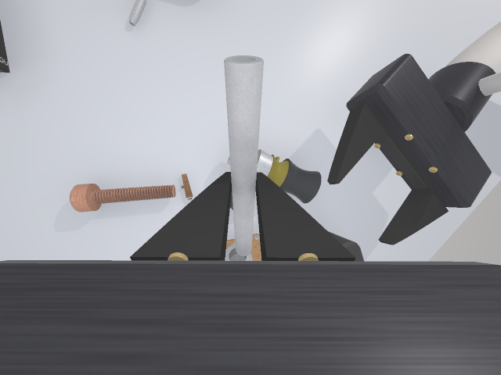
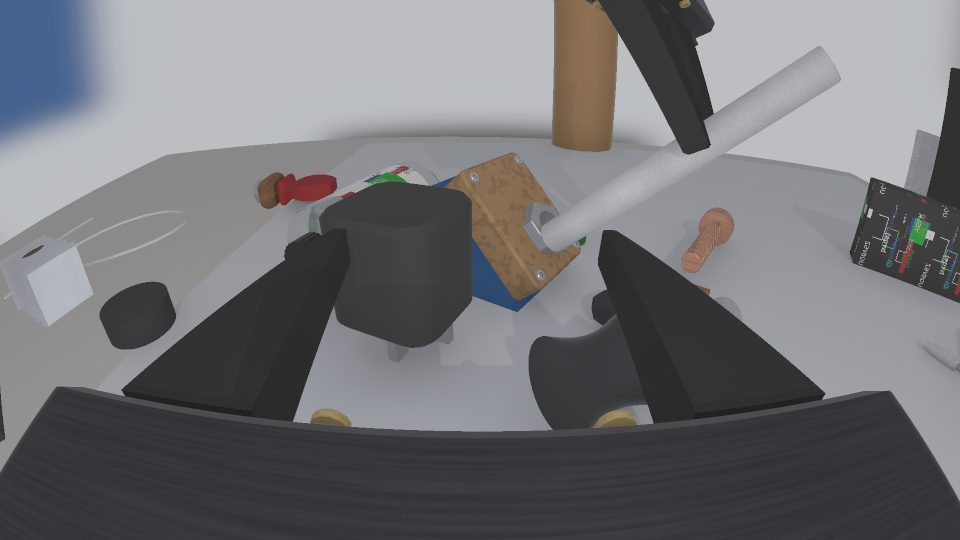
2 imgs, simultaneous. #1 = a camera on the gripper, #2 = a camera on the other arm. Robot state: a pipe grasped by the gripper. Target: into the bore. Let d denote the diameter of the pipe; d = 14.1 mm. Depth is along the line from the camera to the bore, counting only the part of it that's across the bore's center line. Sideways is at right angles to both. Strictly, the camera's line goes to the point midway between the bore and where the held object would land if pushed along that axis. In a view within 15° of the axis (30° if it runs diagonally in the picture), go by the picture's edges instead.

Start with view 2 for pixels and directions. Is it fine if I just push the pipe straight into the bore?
Not yet. Move the pipe 5.1 mm toward the top of the picture and 6.3 mm to the far side. Then push it straight in.
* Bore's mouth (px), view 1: (237, 255)
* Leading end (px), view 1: (243, 248)
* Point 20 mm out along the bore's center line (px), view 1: (237, 244)
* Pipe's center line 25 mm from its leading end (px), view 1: (243, 233)
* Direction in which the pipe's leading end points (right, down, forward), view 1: [-0.01, 0.71, 0.71]
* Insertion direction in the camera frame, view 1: [-0.01, 0.70, 0.71]
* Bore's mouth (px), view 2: (551, 225)
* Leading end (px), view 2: (551, 237)
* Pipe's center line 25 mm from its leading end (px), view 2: (593, 212)
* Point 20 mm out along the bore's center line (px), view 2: (582, 204)
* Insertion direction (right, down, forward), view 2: [-0.60, 0.40, 0.69]
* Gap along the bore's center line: 0.6 mm
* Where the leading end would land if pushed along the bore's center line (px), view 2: (550, 238)
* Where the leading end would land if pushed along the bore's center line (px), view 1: (243, 249)

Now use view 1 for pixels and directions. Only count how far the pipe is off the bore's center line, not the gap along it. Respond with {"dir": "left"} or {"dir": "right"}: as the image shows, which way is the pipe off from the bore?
{"dir": "right"}

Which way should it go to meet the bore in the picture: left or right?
Left
